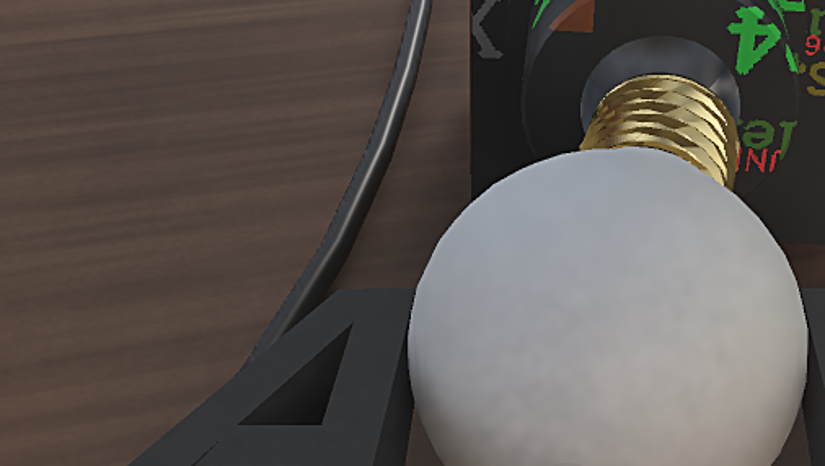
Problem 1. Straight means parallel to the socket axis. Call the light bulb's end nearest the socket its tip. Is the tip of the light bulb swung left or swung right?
It's swung right.

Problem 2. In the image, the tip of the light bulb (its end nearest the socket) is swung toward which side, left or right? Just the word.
right
